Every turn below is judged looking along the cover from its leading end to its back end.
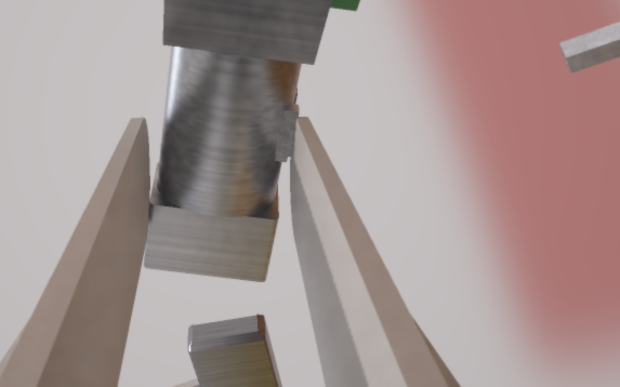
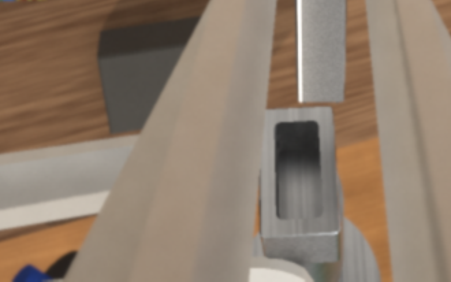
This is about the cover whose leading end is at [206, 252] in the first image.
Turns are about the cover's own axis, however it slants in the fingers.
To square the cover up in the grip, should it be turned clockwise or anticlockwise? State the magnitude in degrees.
clockwise, 3°
